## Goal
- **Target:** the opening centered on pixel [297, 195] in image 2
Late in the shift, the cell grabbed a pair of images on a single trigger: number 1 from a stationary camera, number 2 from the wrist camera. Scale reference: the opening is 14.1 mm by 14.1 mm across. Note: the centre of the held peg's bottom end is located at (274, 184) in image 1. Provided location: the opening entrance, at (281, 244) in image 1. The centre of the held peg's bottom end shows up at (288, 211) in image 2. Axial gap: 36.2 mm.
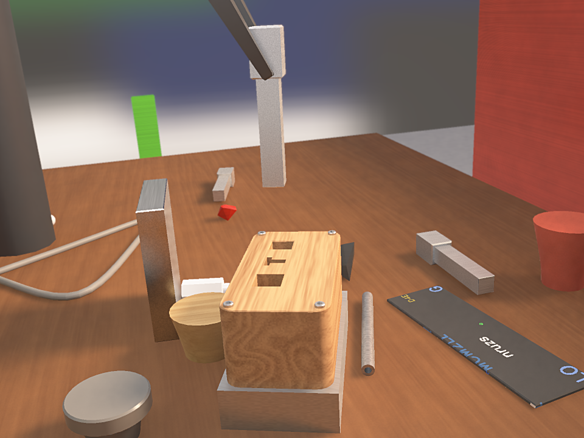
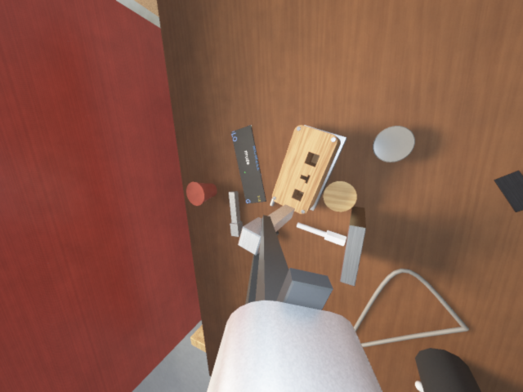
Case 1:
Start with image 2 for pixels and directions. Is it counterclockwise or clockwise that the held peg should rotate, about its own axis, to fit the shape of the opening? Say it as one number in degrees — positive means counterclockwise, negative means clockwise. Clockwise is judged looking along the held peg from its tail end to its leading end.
-2
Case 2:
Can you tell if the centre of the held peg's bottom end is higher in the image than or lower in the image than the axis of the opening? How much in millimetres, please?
13.6 mm lower
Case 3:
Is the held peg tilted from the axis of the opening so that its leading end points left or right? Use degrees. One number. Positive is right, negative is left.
1
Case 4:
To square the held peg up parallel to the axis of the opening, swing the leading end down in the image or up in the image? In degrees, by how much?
0°
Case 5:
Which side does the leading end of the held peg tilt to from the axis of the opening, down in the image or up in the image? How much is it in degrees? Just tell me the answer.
0°
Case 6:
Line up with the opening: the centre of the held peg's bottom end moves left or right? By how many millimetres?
0.4 mm right
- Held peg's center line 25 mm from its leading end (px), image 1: (272, 145)
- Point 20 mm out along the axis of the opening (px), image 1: (279, 215)
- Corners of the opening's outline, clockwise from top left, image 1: (272, 240), (293, 240), (291, 249), (268, 249)
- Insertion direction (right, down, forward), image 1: [0.06, 0.94, 0.33]
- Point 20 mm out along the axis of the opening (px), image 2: (293, 198)
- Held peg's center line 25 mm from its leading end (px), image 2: (281, 216)
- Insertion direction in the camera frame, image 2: [0.45, -0.22, 0.86]
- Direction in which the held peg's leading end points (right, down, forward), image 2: [0.46, -0.22, 0.86]
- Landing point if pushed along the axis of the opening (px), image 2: (297, 204)
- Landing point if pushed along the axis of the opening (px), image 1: (278, 237)
